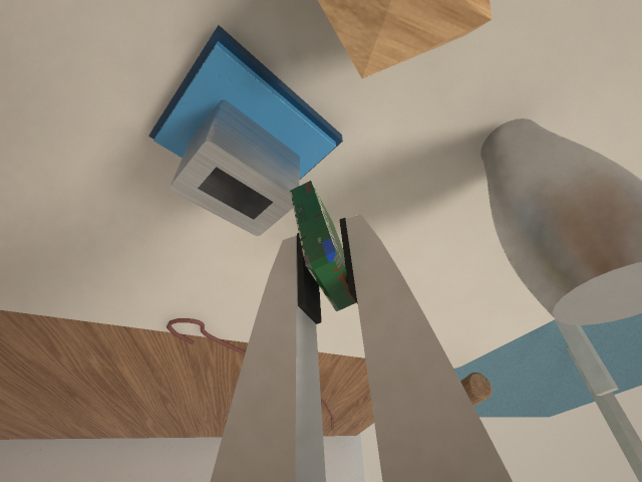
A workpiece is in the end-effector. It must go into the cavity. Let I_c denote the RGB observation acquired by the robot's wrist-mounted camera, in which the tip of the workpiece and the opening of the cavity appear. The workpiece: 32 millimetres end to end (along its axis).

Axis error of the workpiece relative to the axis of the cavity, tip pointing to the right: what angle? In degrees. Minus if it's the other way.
-6

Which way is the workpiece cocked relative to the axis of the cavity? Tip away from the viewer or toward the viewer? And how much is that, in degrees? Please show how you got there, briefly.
Tip at x=311, y=205
30 mm back along its center line: x=335, y=280
If it were straight, that would be at x=313, y=305
The difference has a component of 21.9 px toward the viewer
At about 2.81 px/mm, that's 21.9 / 2.81 = 7.8 mm
Its rear end leans asin(7.8 / 30) = 15° that way, so its tip points away from the viewer
Answer: Away, 15°

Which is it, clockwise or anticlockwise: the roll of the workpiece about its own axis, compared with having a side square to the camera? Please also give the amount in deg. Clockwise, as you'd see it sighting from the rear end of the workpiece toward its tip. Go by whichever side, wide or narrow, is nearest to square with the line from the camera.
Anticlockwise, 10°

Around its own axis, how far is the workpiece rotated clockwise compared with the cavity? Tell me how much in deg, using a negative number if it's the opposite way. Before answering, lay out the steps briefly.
Across its tip, its midline runs from x=305, y=208 to x=318, y=202
Matched to the cavity, that would run from x=306, y=210 to x=316, y=200
So it's rolled about 24° clockwise
Answer: 24

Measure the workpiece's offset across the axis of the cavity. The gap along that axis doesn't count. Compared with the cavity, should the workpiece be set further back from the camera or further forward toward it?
Further back

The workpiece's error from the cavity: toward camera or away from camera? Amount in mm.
Toward camera, 4.8 mm.

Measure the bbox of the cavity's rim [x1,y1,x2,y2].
[197, 166, 273, 219]

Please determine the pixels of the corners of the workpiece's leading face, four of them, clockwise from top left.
x=294, y=190, x=308, y=183, x=327, y=219, x=314, y=225

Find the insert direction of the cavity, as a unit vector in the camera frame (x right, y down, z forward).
[-0.05, -0.75, 0.66]

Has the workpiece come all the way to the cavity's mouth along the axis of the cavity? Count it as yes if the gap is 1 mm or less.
No

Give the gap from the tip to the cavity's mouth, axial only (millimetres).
5.7 mm

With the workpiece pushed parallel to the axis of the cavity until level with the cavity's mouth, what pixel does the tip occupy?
x=311, y=191

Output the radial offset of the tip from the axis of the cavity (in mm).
21.0 mm
